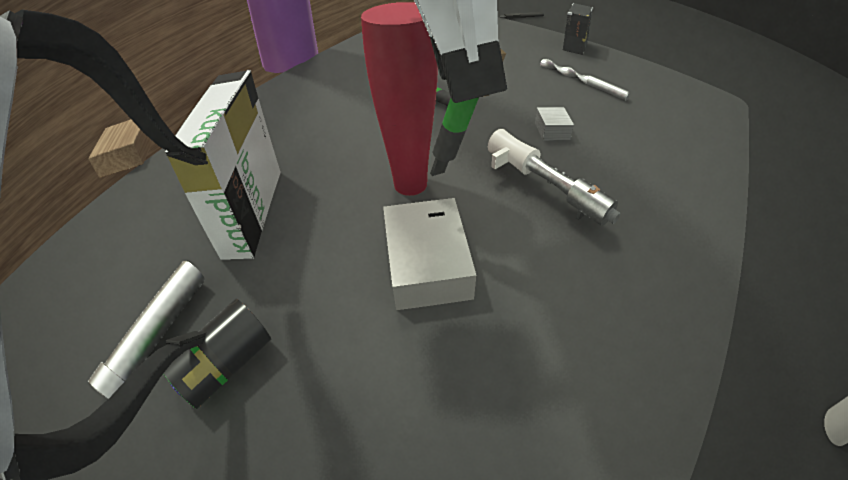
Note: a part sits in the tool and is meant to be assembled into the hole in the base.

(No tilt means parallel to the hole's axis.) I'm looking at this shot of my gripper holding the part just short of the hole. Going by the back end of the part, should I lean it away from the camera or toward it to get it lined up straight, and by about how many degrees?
Away from the camera, 6°
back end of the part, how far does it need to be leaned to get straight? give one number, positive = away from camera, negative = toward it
+6°
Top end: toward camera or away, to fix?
away
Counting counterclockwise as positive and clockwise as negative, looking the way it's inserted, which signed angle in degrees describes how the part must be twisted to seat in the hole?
-23°
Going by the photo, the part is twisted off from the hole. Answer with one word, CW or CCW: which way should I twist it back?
CW
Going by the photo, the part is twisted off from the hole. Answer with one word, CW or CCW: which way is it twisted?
CCW
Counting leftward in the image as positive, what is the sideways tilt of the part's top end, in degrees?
-15°
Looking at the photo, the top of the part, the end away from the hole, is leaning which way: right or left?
right
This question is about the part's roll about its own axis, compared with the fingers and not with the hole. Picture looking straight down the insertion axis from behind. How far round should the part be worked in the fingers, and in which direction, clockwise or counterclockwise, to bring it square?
27° clockwise
